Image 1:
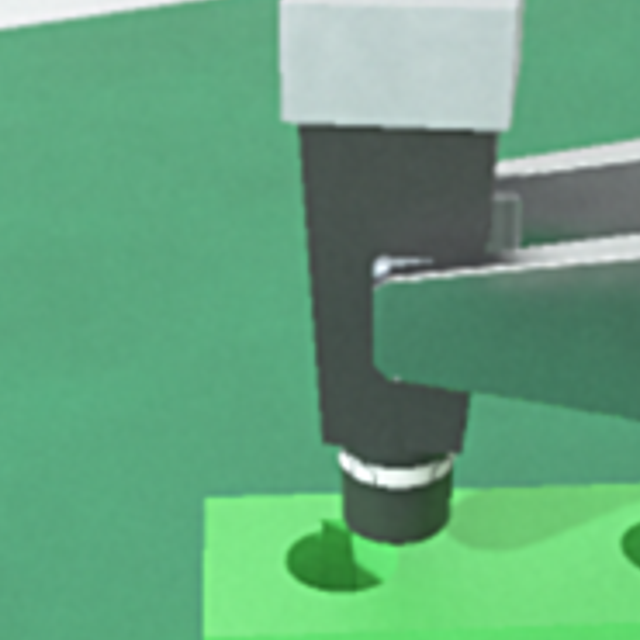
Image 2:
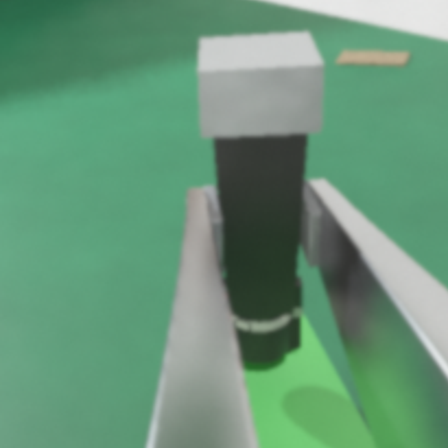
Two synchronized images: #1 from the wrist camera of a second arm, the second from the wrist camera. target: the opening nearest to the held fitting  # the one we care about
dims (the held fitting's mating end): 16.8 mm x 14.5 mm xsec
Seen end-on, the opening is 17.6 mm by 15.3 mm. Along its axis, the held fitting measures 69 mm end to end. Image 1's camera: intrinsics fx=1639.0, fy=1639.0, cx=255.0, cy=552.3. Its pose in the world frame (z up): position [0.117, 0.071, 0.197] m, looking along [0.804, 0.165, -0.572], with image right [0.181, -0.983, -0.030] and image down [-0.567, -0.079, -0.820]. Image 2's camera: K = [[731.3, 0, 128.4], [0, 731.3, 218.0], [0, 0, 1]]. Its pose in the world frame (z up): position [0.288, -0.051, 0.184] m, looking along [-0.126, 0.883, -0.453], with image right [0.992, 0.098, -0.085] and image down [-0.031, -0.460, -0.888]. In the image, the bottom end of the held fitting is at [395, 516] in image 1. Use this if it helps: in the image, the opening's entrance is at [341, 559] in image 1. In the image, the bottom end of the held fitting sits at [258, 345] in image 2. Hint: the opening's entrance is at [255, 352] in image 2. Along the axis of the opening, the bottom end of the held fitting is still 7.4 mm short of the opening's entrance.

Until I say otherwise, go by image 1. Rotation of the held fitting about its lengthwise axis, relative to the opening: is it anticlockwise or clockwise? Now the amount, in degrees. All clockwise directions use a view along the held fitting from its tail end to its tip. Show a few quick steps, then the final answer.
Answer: Across its tip, its midline runs from [344, 512] to [447, 520]
Matched to the opening, that would run from [343, 518] to [447, 514]
So it's rolled about 12° clockwise
=> clockwise, 12 degrees

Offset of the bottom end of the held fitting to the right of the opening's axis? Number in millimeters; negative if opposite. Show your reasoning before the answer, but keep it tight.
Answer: Tip at [395, 516], opening at [341, 559]
Gap along the axis ≈ 7.4 mm
Pushed straight in, it lands at [394, 562]
Its miss has a component of 53.5 px to the right
Scale that way ≈ 7.5 px/mm
Offset = 53.5 / 7.5 = 7.1 mm
=> 7.1

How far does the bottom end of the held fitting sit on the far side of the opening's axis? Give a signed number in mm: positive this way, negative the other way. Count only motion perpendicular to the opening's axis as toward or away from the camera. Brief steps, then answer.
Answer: Image 1: tip at [395, 516], opening at [341, 559]
Image 2: tip at [258, 345], opening at [255, 352]
Let g be the gap along the axis, d the offset away from image 1's camera, and s the offset to the right in image 1
s ≈ 7.1 mm
In image 1 it looks 5.7 mm out along the axis: 0.82 g + 0.58 d - 0.01 s = 5.7
In image 2 it looks 0.7 mm across the axis (right is positive): 0.99 d + 0.17 s = 0.7
Solving: g = 7.4 mm, d = -0.5 mm
=> -0.5
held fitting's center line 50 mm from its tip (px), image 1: [404, 149]
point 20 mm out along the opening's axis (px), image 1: [341, 431]
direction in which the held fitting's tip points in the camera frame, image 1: [0.03, 0.82, 0.57]
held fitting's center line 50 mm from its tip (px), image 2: [257, 145]
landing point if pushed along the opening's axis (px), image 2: [258, 370]
